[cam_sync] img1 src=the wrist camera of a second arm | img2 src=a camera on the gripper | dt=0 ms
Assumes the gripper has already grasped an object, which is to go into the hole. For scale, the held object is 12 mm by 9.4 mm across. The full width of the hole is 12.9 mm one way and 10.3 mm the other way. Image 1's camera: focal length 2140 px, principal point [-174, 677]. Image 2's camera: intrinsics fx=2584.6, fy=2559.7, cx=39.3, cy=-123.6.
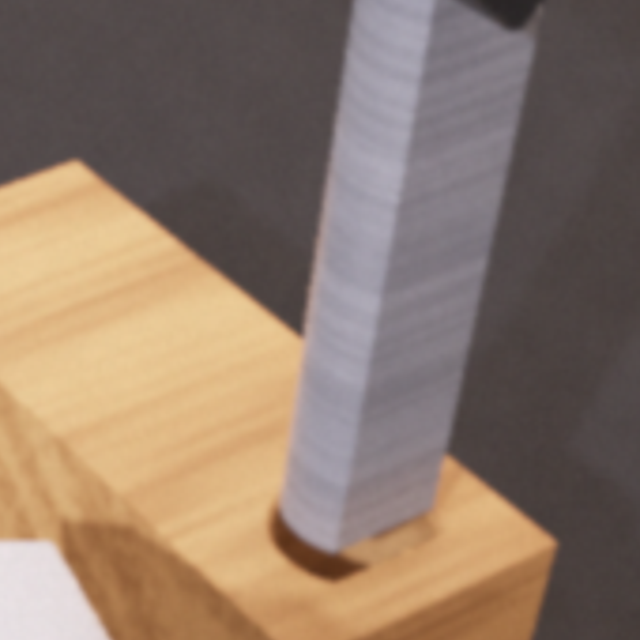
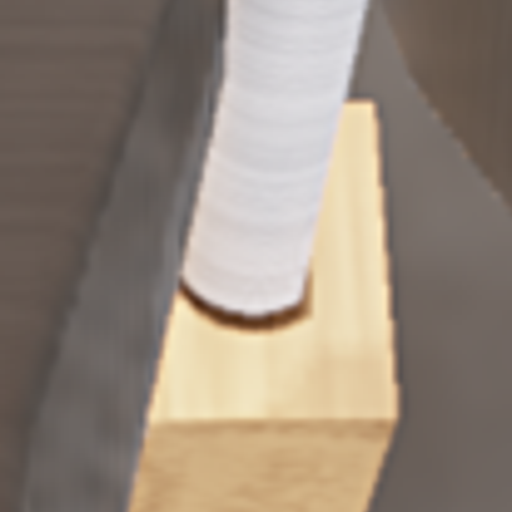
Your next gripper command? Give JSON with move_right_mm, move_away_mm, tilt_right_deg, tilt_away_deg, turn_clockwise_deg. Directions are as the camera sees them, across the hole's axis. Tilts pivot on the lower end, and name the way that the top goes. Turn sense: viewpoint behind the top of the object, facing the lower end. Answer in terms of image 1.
{"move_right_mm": 0.2, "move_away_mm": -0.2, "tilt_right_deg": 0, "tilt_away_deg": 0, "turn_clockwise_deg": 0}
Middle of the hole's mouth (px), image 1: [354, 527]
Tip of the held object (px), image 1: [354, 513]
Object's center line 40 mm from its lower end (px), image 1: [440, 52]
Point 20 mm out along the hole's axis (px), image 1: [391, 321]
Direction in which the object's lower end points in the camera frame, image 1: [0.03, 0.70, 0.71]
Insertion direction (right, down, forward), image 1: [0.04, 0.70, 0.71]
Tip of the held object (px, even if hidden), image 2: [249, 240]
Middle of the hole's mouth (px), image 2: [251, 247]
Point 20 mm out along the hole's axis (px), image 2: [272, 131]
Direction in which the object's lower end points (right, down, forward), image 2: [0.00, 0.53, 0.85]
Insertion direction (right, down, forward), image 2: [0.00, 0.52, 0.85]
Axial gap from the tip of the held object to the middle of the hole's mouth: 0.0013 m
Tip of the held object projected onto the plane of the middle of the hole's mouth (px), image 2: [248, 247]
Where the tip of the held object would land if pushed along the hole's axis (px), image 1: [352, 525]
